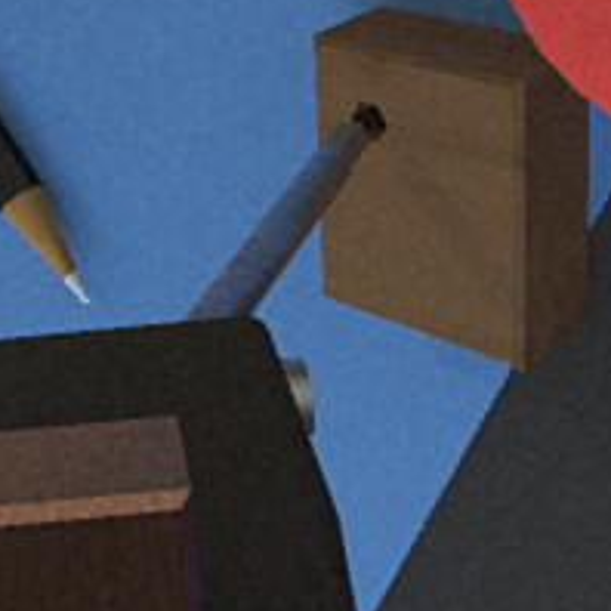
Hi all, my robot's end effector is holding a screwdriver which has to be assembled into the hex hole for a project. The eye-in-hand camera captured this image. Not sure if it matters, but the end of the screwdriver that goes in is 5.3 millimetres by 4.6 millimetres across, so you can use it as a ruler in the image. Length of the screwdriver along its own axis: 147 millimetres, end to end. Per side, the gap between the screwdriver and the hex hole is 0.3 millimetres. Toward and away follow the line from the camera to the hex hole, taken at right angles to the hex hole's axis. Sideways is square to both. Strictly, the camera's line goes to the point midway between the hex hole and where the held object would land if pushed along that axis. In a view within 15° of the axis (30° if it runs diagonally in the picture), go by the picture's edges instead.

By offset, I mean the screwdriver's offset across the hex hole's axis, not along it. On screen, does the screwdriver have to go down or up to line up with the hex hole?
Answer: Up
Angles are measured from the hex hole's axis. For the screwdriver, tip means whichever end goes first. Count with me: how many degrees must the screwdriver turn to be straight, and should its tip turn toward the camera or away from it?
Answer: 18 degrees, toward the camera.
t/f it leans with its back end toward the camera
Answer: true
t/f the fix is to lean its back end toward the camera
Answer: false
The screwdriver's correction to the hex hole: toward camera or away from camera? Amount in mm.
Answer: Away from camera, 2.0 mm.
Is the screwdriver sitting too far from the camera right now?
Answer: No
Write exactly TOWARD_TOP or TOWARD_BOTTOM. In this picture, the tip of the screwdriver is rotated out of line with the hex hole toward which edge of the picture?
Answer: TOWARD_TOP
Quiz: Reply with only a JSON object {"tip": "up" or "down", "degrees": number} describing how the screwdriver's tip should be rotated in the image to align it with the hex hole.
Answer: {"tip": "down", "degrees": 11}
